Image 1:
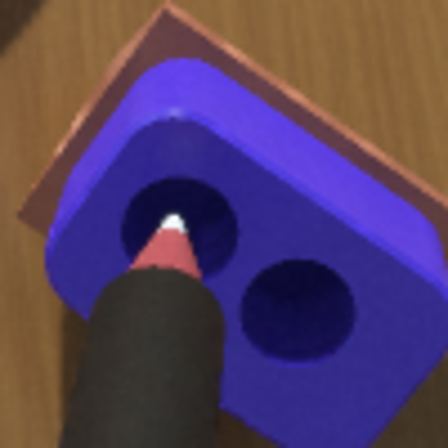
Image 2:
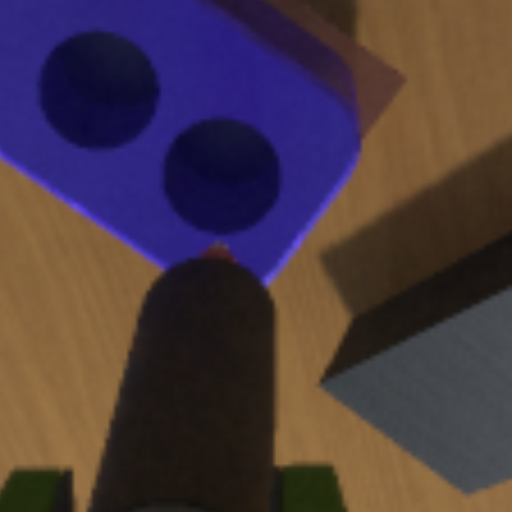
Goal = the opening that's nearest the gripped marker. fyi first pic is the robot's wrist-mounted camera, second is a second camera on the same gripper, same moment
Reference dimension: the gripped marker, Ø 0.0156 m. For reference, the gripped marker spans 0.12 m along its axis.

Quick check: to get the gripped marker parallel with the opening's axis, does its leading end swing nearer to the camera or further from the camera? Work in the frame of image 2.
Nearer

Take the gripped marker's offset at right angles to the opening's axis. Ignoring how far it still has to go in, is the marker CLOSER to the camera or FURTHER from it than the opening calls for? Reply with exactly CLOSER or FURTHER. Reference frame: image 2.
FURTHER

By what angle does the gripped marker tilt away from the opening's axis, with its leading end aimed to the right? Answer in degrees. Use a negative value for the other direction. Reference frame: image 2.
-0.1

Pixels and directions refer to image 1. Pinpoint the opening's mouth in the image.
(179, 233)

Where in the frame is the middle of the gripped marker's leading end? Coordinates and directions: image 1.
(174, 219)

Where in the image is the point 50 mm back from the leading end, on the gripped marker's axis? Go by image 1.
(148, 387)

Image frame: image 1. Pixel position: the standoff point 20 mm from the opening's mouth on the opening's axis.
(172, 283)

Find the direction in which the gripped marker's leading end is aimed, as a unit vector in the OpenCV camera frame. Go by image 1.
[0.01, -0.37, 0.93]

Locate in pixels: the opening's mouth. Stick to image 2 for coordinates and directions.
(221, 176)

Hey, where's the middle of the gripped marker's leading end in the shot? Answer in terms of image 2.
(219, 247)

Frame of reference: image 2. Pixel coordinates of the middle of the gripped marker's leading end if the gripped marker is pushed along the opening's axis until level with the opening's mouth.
(223, 220)

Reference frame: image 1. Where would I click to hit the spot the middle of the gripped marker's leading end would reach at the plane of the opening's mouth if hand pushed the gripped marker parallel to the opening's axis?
(178, 190)
